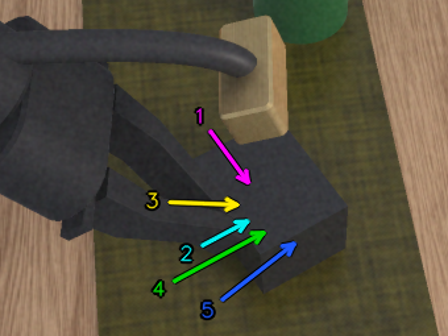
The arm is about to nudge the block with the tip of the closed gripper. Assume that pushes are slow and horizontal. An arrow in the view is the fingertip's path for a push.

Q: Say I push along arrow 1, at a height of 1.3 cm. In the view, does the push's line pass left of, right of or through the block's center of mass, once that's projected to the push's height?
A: Through it

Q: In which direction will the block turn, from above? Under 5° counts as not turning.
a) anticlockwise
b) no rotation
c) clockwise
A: b
